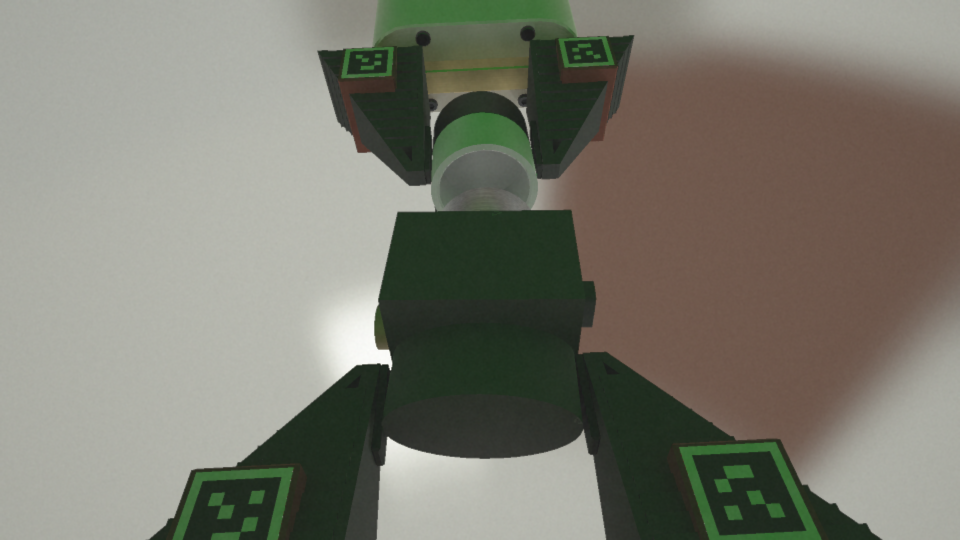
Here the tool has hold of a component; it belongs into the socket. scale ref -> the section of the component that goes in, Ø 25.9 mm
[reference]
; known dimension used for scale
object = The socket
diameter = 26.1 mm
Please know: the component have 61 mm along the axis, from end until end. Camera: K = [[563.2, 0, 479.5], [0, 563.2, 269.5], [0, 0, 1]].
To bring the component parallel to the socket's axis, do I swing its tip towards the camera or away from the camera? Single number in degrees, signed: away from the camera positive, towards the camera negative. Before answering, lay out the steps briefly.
If it were straight, the component would be seen about 38° from end-on
It's seen about 38° from end-on
Its tail end leans 38 - 38 = 0°
Final answer: 0
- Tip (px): [487, 225]
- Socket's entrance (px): [484, 191]
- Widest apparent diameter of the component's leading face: 92 px
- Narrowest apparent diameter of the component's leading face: 72 px
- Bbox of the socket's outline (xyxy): [439, 151, 529, 226]
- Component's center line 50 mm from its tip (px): [483, 379]
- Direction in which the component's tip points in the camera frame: [0.03, -0.68, 0.74]
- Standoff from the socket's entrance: 16.0 mm
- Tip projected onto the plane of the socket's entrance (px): [484, 191]
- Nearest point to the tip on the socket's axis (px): [487, 225]
